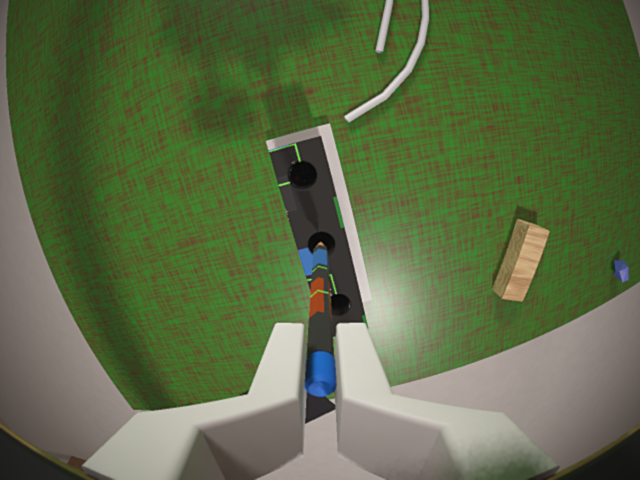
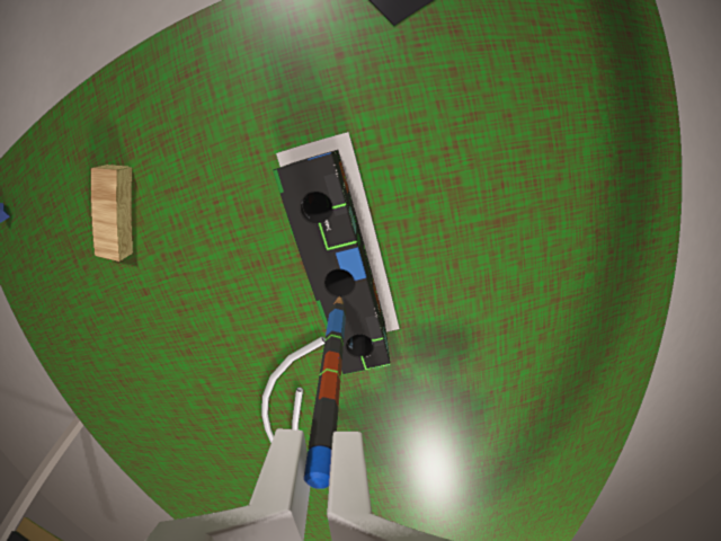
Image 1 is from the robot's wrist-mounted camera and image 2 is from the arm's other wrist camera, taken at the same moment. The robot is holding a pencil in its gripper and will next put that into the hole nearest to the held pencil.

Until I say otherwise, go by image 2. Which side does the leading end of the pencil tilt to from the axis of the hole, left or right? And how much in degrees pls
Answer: 0 degrees
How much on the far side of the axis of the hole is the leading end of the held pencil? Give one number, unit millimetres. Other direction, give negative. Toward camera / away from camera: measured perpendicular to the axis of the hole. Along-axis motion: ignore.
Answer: 4
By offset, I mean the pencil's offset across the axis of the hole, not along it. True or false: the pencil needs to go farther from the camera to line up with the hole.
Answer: False
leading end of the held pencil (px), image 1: (320, 242)
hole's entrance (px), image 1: (321, 245)
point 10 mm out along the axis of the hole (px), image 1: (321, 251)
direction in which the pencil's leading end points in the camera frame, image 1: [0.00, -0.31, 0.95]
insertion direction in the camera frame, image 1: [0.00, -0.31, 0.95]
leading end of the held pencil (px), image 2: (339, 296)
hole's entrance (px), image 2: (339, 283)
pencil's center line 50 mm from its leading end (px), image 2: (332, 359)
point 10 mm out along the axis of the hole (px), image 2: (338, 292)
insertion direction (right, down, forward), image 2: [0.00, -0.38, 0.93]
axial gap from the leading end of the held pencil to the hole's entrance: 7 mm
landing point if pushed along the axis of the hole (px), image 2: (340, 290)
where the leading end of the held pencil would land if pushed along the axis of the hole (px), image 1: (320, 238)
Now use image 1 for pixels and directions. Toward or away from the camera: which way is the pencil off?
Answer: Toward the camera
